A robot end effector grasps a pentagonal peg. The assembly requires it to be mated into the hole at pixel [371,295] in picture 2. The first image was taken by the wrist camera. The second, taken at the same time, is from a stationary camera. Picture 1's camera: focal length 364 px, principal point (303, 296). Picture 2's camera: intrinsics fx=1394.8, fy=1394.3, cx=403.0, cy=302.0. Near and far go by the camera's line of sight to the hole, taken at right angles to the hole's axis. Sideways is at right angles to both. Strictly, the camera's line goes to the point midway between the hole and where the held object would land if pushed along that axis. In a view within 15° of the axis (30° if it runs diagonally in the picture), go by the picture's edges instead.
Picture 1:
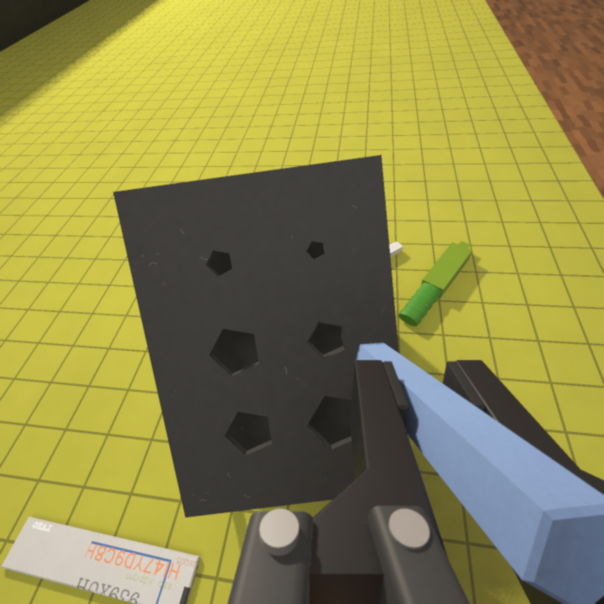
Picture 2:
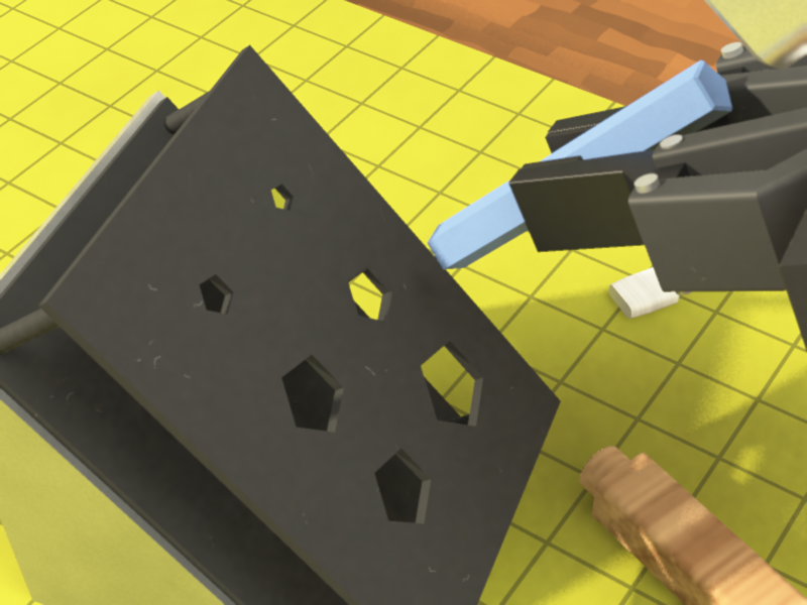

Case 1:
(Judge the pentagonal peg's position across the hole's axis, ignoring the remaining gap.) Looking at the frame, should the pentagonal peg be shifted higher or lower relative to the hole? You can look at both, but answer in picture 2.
Lower

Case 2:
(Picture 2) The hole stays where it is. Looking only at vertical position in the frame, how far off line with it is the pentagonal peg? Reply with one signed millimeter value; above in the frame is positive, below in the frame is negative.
+3 mm

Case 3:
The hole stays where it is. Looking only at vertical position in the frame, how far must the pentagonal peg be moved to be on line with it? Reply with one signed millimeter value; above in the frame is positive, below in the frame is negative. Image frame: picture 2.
-3 mm

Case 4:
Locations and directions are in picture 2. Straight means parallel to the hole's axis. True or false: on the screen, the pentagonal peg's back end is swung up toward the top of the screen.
True

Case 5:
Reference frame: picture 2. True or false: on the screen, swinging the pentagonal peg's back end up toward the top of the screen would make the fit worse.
True

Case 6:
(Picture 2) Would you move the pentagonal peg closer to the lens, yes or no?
Yes

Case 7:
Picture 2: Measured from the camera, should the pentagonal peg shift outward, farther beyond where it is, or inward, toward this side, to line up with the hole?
Inward

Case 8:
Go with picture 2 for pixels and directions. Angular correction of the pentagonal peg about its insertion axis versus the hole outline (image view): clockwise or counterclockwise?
clockwise

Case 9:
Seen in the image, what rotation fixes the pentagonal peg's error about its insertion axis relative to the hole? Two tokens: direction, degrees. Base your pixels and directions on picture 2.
clockwise 14

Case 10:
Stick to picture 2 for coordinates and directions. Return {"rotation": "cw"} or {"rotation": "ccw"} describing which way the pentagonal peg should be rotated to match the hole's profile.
{"rotation": "cw"}
